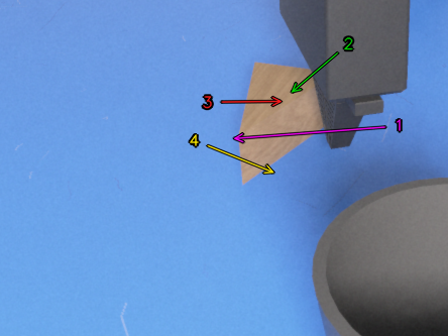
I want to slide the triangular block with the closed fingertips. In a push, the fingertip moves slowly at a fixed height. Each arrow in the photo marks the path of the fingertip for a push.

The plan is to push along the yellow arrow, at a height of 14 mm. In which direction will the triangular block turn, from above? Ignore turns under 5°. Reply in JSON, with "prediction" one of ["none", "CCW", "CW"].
{"prediction": "CCW"}
